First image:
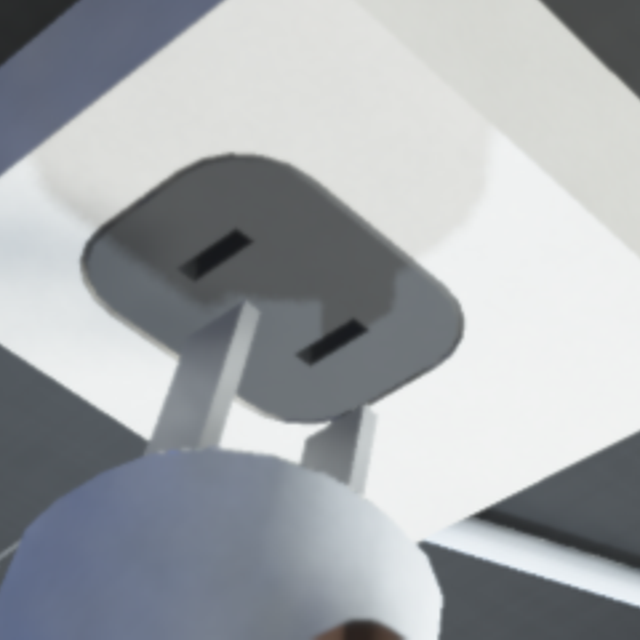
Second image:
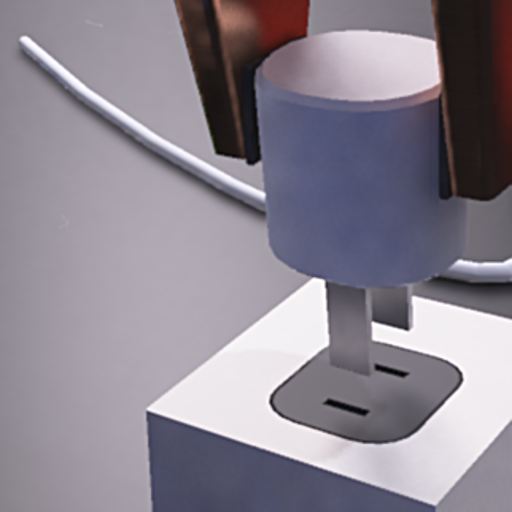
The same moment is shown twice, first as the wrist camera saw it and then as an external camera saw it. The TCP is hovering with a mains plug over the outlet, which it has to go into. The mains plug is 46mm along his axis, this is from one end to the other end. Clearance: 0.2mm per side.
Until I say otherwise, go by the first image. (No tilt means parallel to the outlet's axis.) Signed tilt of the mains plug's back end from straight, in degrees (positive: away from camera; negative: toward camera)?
-4°
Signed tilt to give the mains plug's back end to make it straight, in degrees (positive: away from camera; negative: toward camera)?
+4°
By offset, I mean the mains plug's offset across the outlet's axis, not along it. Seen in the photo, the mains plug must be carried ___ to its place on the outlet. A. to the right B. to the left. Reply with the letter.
B
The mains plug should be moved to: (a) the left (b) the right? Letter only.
a
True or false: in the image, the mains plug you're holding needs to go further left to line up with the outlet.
True
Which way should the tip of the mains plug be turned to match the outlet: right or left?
Left
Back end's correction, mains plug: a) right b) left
a
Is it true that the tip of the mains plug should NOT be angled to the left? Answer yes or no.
no
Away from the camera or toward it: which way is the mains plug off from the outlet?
away
